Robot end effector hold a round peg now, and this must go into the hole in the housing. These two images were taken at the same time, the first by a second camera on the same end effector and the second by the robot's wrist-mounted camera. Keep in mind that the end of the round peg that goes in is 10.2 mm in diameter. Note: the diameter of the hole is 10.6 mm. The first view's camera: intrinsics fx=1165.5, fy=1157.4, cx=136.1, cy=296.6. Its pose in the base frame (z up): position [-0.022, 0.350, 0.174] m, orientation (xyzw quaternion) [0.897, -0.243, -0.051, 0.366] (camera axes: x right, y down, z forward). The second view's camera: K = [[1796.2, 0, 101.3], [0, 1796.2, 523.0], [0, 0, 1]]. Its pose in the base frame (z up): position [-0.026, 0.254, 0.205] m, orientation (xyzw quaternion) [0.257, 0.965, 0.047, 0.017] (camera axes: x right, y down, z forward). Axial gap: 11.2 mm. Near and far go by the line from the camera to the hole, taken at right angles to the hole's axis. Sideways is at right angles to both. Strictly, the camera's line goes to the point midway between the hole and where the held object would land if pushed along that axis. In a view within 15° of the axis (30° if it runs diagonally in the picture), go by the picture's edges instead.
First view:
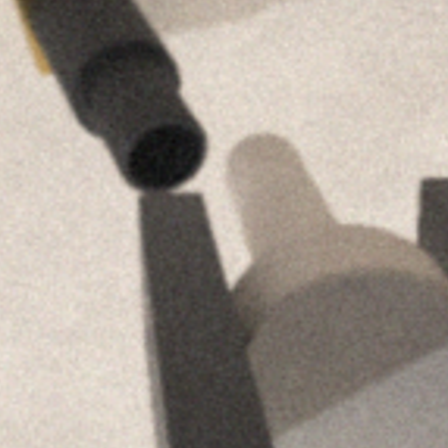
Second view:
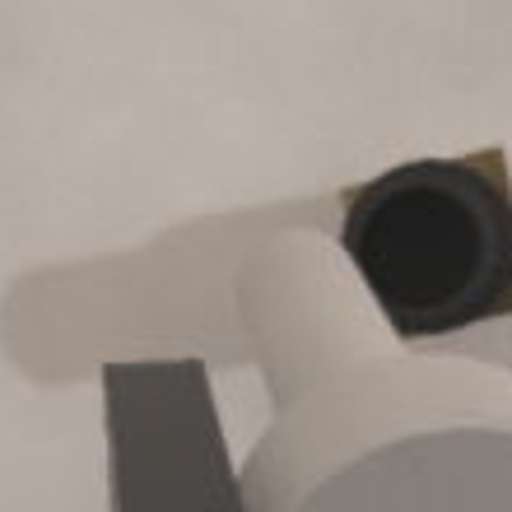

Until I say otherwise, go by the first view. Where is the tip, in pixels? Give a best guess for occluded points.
(262, 170)
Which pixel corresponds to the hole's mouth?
(164, 156)
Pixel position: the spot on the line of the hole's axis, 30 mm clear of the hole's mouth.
(244, 291)
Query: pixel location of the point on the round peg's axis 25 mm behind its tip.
(294, 241)
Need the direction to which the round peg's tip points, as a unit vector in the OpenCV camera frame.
[-0.04, -0.41, 0.91]
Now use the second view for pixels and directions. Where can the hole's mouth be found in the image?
(419, 248)
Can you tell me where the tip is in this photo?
(295, 288)
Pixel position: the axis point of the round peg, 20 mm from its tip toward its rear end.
(334, 369)
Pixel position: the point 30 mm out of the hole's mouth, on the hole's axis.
(399, 248)
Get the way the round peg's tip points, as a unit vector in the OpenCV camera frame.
[-0.04, -0.41, 0.91]
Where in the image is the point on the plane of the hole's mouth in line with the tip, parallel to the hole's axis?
(310, 285)
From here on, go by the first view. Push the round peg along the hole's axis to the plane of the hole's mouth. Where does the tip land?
(231, 126)
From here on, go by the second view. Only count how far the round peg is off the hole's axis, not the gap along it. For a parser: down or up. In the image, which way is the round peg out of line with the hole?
down
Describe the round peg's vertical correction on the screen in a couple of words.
Move it up
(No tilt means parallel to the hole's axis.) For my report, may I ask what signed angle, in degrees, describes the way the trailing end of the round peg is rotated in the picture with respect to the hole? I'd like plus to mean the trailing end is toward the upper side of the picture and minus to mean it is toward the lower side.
-16°
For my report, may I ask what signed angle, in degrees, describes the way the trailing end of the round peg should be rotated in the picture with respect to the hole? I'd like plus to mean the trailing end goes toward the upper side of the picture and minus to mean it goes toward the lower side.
+16°
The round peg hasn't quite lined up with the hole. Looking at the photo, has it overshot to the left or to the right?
It has overshot to the left.
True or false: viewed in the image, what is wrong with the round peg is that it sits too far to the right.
False
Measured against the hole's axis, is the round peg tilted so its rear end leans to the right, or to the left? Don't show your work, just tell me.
Right
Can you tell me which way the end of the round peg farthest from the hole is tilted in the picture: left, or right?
Right
